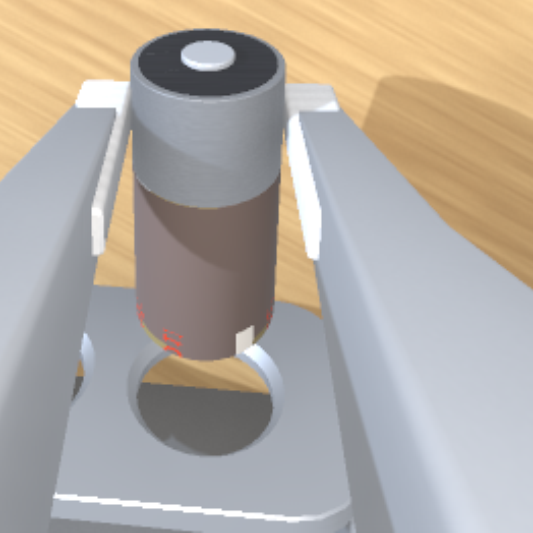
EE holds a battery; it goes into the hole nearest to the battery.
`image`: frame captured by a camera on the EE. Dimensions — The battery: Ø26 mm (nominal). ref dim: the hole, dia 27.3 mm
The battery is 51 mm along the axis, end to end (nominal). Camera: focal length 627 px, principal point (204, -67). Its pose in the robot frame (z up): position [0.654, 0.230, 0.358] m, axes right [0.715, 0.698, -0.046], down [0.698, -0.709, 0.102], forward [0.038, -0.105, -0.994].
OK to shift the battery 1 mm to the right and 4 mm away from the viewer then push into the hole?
Not yet. Swing the battery's tail end 2° to the right and 10° away from the viewer, pivoting on its leading end. Then make that move, and guide it straight in.

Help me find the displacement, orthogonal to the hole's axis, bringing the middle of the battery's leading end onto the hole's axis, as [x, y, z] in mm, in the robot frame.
[0.9, 0.8, -4.3]

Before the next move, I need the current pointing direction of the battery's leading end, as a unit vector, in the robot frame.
[0.67, -0.72, -0.17]
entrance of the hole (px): (205, 383)
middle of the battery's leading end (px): (205, 299)
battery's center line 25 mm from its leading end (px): (206, 186)
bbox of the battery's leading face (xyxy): [136, 247, 273, 362]
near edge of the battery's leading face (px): (201, 362)
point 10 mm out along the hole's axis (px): (208, 337)
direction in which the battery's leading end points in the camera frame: [-0.01, 0.96, 0.27]
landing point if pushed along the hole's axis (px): (198, 401)
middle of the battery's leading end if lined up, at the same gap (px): (211, 284)
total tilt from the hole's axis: 10°
